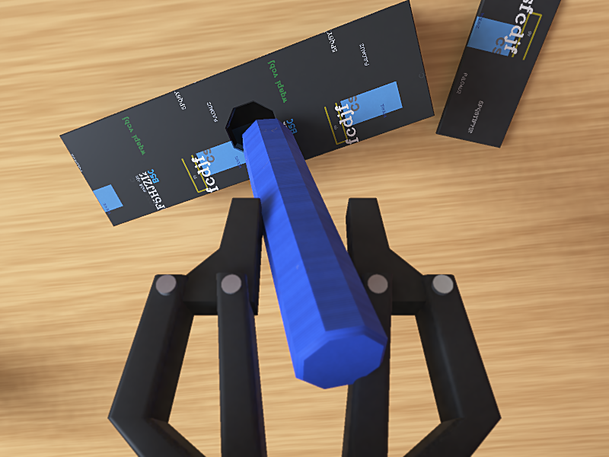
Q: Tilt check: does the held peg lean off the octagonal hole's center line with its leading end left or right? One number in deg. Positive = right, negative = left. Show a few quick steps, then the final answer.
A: Leading end at (267, 140)
50 mm back along its center line: (292, 216)
If it were straight, that would be at (251, 182)
The difference has a component of 39.8 px right
At about 3.57 px/mm, that's 39.8 / 3.57 = 11.1 mm
Its tail end leans asin(11.1 / 50) = 13° that way, so its leading end points left
=> -13
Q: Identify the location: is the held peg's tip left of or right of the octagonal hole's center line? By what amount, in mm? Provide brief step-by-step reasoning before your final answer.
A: Leading end at (267, 140), octagonal hole at (253, 129)
Gap along the axis ≈ 3.8 mm
Pushed straight in, it lands at (267, 138)
Its miss has a component of 14.2 px right
Scale that way ≈ 2.58 px/mm
Offset = 14.2 / 2.58 = 5.5 mm
=> 5.5 mm right
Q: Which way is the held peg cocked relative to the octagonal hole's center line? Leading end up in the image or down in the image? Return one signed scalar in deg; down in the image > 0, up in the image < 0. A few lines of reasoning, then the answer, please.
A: Leading end at (267, 140)
50 mm back along its center line: (292, 216)
If it were straight, that would be at (251, 182)
The difference has a component of 37.5 px down in the image
At about 3.35 px/mm, that's 37.5 / 3.35 = 11.2 mm
Its tail end leans asin(11.2 / 50) = 13° that way, so its leading end points up in the image
=> -13
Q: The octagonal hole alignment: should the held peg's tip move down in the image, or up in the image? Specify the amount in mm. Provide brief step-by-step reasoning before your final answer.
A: Leading end at (267, 140), octagonal hole at (253, 129)
Gap along the axis ≈ 3.8 mm
Pushed straight in, it lands at (267, 138)
Its miss has a component of 9.2 px down in the image
Scale that way ≈ 2.6 px/mm
Offset = 9.2 / 2.6 = 3.5 mm
=> 3.5 mm up
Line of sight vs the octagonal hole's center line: 13°
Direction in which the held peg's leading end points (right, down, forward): [-0.22, -0.60, 0.77]
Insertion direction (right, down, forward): [0.00, -0.42, 0.91]
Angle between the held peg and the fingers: 26°
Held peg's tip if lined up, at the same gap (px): (252, 131)
